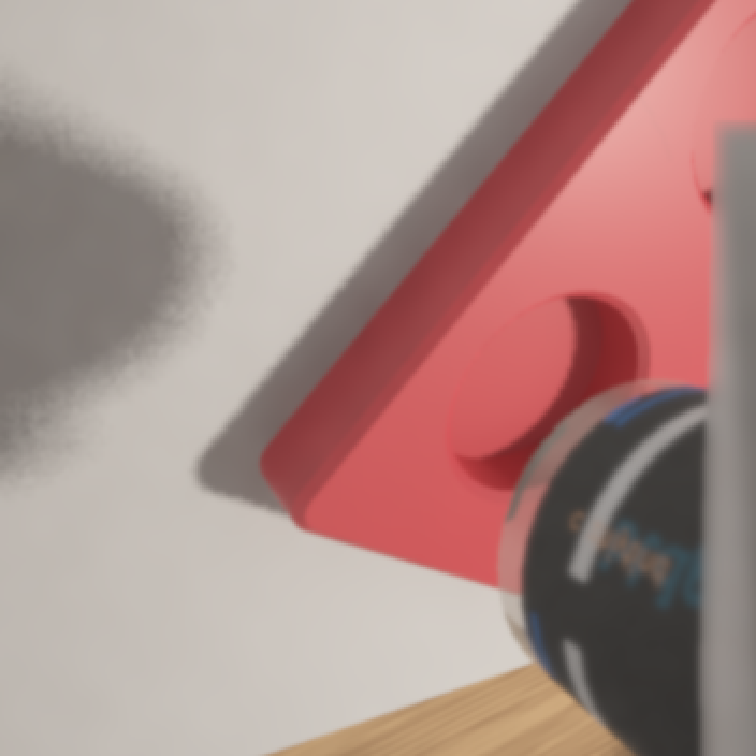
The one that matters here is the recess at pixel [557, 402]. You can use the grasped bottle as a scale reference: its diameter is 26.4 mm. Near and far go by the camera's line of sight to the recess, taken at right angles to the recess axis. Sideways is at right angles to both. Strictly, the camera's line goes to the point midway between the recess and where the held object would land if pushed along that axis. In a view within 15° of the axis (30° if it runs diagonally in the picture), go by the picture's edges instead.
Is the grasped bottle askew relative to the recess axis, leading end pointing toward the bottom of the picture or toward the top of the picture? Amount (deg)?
10 degrees down
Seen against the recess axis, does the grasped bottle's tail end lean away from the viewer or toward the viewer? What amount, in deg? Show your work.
If it were straight, the grasped bottle would be seen about 58° from end-on
It's seen about 40° from end-on
Its tail end leans 58 - 40 = 18° toward the viewer, so its leading end points away from the viewer
Answer: 18 degrees toward
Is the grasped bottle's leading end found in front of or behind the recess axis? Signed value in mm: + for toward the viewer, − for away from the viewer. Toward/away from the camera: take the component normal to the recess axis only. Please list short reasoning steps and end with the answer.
Leading end at [629, 526], recess at [557, 402]
Gap along the axis ≈ 35.5 mm
Pushed straight in, it lands at [433, 344]
Its miss has a component of 128.8 px toward the viewer
Scale that way ≈ 5.91 px/mm
Offset = 128.8 / 5.91 = 21.8 mm
Answer: 21.8
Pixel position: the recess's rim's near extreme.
[496, 344]
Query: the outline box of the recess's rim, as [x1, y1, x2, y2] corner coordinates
[456, 300, 643, 496]
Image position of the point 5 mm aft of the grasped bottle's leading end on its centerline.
[664, 545]
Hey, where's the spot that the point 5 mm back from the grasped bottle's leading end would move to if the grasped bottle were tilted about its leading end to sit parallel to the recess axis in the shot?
[667, 561]
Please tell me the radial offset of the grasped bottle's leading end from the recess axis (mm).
22.3
